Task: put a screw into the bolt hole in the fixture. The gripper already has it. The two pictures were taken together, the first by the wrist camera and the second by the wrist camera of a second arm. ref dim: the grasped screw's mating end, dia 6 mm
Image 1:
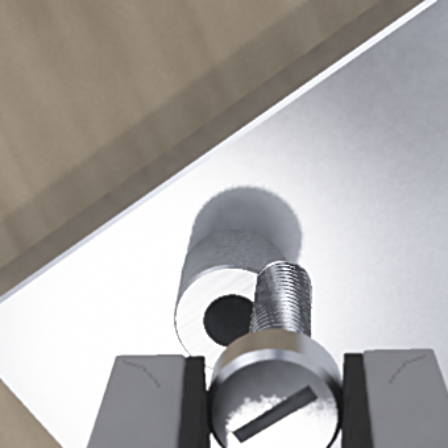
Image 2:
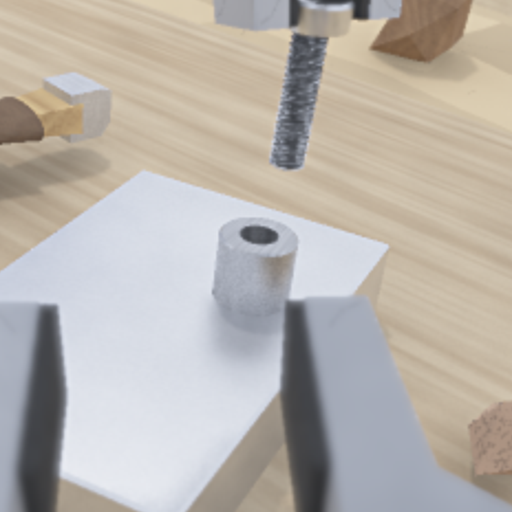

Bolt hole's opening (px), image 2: (259, 234)
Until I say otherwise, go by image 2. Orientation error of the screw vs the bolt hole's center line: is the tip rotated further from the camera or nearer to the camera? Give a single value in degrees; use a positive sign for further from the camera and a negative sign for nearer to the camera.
-1
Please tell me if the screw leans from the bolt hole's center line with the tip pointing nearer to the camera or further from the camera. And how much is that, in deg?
1 degree nearer
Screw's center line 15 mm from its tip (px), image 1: (279, 347)
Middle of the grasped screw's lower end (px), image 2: (286, 164)
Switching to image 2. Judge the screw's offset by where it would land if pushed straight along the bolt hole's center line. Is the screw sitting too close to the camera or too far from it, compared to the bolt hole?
Too close
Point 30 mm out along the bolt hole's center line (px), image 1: (224, 442)
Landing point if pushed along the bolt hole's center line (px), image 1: (281, 217)
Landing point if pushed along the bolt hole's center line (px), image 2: (269, 276)
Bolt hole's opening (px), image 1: (232, 321)
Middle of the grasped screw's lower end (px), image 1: (283, 285)
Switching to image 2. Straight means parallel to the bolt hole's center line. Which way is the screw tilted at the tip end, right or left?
Left
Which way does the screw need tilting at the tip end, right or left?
Right
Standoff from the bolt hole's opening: 21.5 mm
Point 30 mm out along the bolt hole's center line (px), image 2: (280, 82)
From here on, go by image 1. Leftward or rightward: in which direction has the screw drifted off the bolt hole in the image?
Rightward
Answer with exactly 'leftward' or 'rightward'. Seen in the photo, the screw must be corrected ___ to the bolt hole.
leftward
